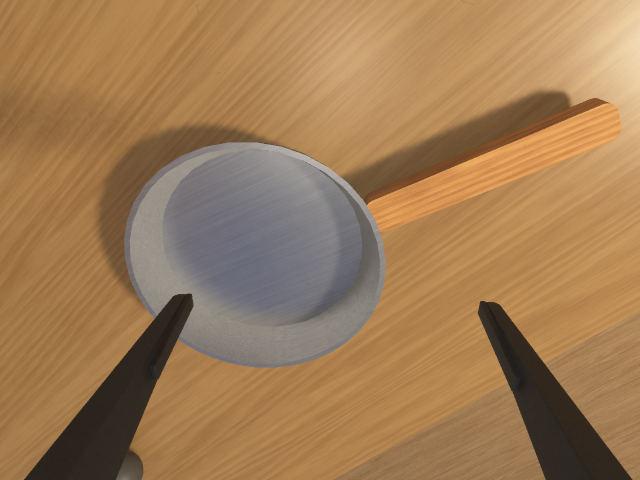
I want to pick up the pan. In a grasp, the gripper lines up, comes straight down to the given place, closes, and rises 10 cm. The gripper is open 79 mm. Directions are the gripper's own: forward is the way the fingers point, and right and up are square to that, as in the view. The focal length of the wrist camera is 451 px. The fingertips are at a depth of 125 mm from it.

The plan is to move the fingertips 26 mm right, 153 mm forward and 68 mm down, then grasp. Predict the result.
It swings in the fingers, since they grip too far from its center of mass.

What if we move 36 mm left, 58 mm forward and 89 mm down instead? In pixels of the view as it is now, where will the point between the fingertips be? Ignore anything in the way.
[258, 379]

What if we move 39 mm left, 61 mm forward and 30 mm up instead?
[231, 135]

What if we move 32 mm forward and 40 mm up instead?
[337, 130]

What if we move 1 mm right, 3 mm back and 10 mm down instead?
[337, 339]

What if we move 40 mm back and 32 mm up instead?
[334, 288]

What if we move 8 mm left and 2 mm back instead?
[306, 306]

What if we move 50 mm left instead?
[156, 298]

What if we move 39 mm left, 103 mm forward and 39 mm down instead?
[260, 244]
